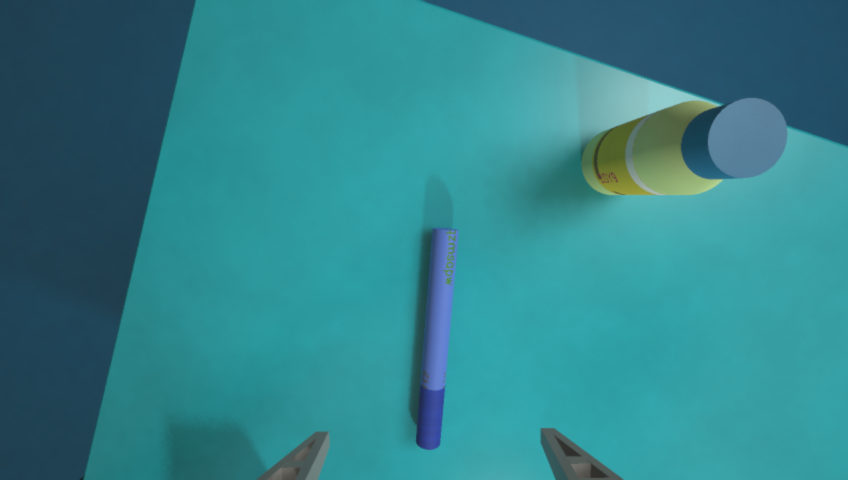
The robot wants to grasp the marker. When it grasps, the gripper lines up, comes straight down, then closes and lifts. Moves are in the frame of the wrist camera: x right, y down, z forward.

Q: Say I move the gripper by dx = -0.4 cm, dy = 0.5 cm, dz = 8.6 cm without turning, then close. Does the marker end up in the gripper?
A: No

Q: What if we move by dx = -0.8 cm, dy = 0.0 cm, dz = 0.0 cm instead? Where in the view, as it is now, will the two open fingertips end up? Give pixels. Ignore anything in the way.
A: [305, 438] and [517, 435]

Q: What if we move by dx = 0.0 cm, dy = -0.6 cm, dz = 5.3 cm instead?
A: [355, 371] and [507, 368]

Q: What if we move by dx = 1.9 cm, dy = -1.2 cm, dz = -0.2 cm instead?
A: [380, 406] and [595, 402]

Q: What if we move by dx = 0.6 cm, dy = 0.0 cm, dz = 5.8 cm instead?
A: [368, 378] and [516, 376]

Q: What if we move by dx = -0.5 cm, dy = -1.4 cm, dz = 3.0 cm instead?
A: [334, 371] and [507, 368]

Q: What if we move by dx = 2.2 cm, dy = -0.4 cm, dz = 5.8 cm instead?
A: [399, 371] and [547, 368]

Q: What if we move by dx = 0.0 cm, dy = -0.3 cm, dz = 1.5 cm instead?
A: [339, 411] and [528, 408]
